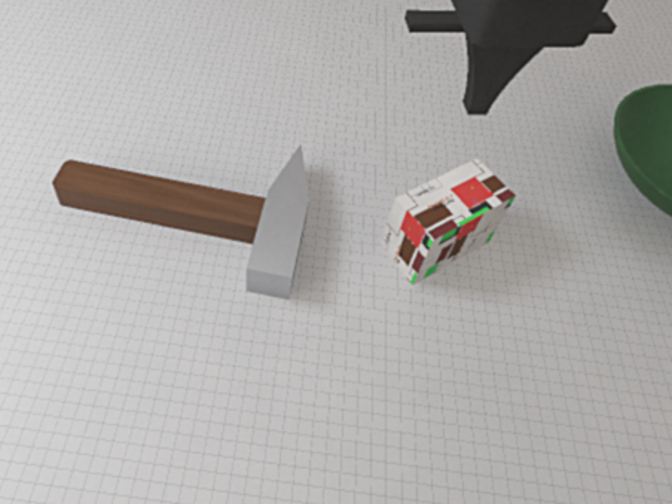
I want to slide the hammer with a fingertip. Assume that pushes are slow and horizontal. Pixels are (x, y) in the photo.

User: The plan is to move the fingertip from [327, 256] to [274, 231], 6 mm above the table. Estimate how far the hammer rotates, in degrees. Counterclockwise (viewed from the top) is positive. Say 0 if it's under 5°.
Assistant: 0
